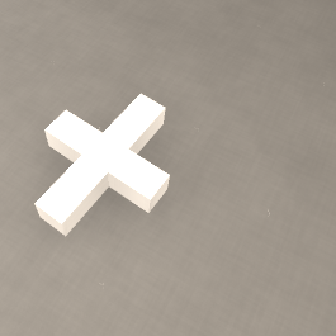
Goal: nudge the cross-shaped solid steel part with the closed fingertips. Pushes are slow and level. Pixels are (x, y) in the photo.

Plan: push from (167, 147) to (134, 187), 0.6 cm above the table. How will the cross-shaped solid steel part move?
It slides, and turns clockwise by about 20° (seen from above).
